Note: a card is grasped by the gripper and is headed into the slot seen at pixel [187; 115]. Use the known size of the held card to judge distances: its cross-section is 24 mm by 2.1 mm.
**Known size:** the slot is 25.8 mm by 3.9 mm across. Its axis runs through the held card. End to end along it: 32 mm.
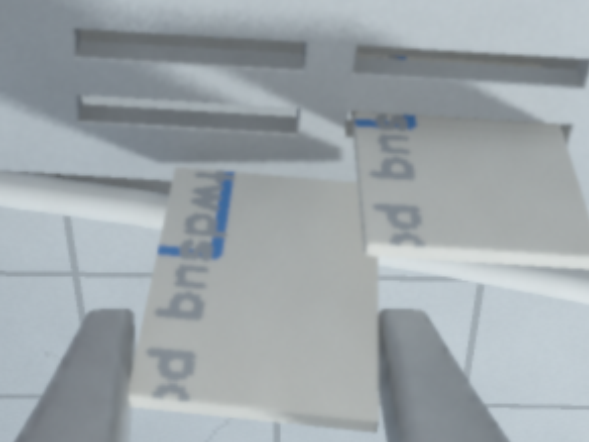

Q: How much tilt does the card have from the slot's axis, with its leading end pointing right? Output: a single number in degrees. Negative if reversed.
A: 4
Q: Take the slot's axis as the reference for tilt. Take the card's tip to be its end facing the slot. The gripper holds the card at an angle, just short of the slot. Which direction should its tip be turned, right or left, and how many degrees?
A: Left, 4 degrees
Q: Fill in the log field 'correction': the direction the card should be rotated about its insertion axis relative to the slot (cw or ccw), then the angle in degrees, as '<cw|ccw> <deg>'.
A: cw 2
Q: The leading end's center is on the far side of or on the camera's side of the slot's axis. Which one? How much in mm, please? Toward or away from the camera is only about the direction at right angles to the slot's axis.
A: 7.5 mm to the far side
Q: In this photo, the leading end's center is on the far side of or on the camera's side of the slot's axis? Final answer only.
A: Far side
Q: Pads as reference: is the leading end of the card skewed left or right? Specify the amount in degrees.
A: 7° right
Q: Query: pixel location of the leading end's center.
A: (275, 180)
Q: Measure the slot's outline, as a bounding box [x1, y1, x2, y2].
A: [77, 96, 299, 134]
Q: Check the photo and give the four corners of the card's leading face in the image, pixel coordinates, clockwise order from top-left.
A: (175, 165), (377, 182), (376, 195), (175, 178)
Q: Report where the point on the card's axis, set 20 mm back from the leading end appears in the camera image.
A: (261, 314)
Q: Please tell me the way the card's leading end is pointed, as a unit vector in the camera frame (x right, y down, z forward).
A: [0.12, -0.57, 0.81]
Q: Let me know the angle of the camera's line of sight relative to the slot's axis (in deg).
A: 41
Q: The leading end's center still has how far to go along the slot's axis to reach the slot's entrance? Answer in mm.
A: 2.3 mm
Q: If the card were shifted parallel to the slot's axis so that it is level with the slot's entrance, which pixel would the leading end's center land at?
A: (275, 167)
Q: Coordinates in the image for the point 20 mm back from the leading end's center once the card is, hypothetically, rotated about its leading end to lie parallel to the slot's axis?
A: (275, 315)
